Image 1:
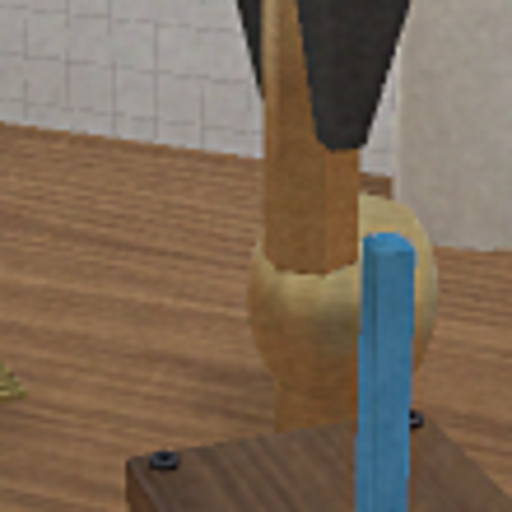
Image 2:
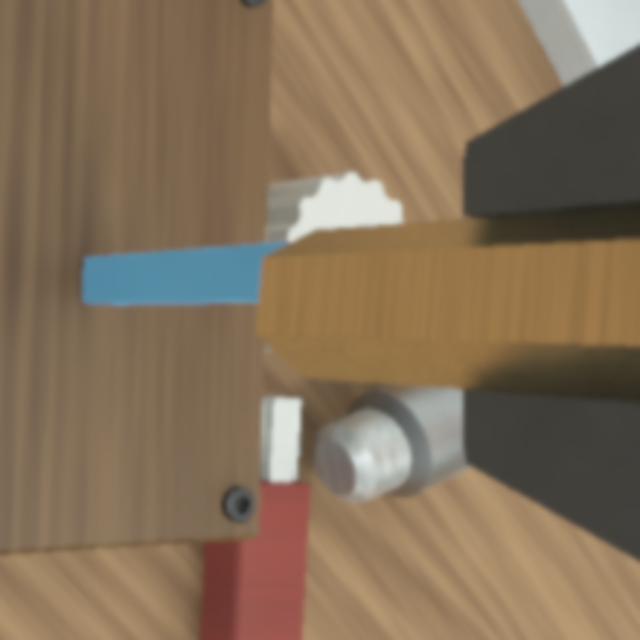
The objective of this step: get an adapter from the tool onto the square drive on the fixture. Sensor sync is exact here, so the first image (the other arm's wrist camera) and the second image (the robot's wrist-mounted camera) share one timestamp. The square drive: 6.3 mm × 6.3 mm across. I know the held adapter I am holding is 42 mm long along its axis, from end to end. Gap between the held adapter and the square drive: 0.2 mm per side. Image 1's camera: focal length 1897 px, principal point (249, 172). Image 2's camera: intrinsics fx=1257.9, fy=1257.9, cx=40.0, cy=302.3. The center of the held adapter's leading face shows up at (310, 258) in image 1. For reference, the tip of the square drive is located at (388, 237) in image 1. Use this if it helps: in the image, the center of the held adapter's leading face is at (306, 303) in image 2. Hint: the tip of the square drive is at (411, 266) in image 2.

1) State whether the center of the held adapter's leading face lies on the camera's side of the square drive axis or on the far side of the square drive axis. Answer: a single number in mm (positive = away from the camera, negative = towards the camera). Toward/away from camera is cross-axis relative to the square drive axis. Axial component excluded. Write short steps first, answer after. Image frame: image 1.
Image 1: leading end at (310, 258), square drive at (388, 237)
Image 2: leading end at (306, 303), square drive at (411, 266)
Let g be the gap along the axis, d the offset away from image 1's camera, and s the offset to the right in image 1
s ≈ -11.4 mm
In image 1 it looks -3.4 mm out along the axis: 0.93 g + 0.36 d + 0.01 s = -3.4
In image 2 it looks 3.0 mm across the axis (down is positive): -0.88 d + 0.48 s = 3.0
Solving: g = 0.2 mm, d = -9.6 mm
Final answer: -9.6

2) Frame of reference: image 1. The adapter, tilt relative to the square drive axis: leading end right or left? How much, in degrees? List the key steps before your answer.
Leading end at (310, 258)
20 mm back along its center line: (311, 127)
If it were straight, that would be at (312, 126)
The difference has a component of 0.6 px left
At about 7.11 px/mm, that's 0.6 / 7.11 = 0.1 mm
Its rear end leans asin(0.1 / 20) = 0° that way
Final answer: 0°

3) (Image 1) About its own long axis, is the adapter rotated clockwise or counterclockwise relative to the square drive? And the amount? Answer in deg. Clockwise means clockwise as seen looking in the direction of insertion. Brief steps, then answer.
Across its leading end, its midline runs from (269, 263) to (350, 254)
Matched to the square drive, that would run from (270, 264) to (349, 252)
So it's rolled about 4° clockwise
Final answer: Clockwise, 4°
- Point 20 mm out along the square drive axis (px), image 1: (392, 109)
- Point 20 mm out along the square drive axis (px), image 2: (588, 257)
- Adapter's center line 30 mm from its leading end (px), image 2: (586, 303)
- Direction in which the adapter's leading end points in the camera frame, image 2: [-0.51, 0.00, 0.86]
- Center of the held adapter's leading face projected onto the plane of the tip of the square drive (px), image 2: (304, 303)
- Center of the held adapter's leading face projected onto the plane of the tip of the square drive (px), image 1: (310, 260)
